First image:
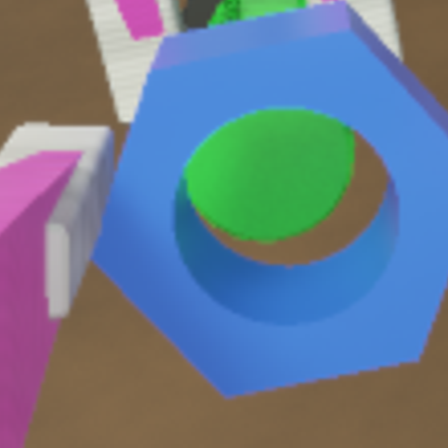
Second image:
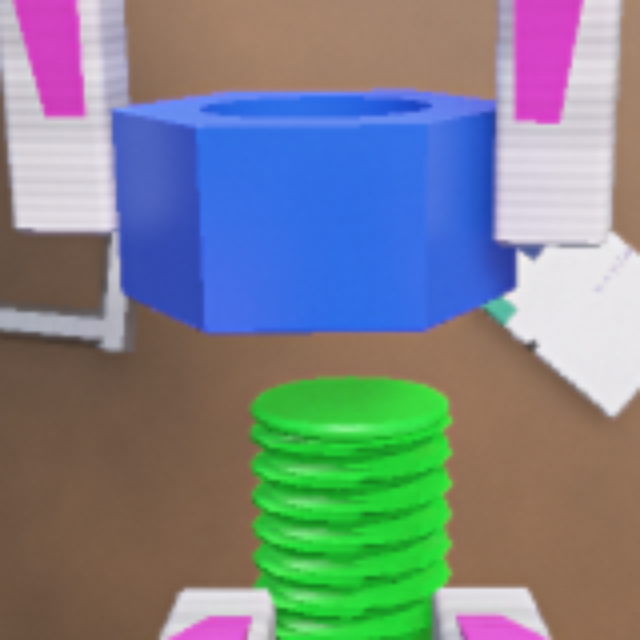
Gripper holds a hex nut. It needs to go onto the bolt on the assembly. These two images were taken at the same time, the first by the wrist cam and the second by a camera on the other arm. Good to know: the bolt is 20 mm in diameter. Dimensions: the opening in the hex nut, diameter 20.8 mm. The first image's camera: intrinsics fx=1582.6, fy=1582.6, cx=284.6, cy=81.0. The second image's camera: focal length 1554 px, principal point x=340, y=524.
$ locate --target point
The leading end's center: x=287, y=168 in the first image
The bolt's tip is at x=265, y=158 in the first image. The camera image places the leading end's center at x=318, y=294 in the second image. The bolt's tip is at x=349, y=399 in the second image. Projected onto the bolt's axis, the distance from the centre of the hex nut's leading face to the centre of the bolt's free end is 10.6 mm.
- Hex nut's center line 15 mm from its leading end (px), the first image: x=286, y=211
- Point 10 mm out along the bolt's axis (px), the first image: x=263, y=185
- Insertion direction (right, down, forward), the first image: [0.01, -0.23, 0.97]
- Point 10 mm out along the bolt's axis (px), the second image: x=348, y=297
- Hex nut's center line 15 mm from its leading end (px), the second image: x=315, y=129
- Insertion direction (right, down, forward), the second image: [0.01, 0.94, 0.33]
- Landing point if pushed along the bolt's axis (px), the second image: x=320, y=403
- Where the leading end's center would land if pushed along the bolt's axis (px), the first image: x=287, y=141
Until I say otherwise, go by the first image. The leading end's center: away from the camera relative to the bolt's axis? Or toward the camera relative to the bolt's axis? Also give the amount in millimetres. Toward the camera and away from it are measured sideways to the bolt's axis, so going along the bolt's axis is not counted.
Toward, 2.1 mm
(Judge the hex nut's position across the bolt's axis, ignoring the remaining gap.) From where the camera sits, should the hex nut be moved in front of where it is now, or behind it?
behind
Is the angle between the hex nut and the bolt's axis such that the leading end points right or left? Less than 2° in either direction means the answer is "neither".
neither
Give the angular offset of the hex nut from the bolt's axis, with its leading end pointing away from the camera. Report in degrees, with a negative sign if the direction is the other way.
1
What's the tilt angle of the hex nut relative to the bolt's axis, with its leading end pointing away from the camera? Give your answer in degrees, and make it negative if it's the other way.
1
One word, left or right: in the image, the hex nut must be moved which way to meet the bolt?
left
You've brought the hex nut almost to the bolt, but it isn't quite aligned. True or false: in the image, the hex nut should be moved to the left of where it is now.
True
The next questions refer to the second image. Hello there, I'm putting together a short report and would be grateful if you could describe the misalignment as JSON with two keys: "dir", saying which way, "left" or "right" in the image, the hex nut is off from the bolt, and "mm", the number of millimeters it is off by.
{"dir": "left", "mm": 2.8}
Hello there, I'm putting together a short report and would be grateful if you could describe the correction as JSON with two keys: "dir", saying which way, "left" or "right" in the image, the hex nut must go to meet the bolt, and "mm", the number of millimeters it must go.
{"dir": "right", "mm": 2.8}
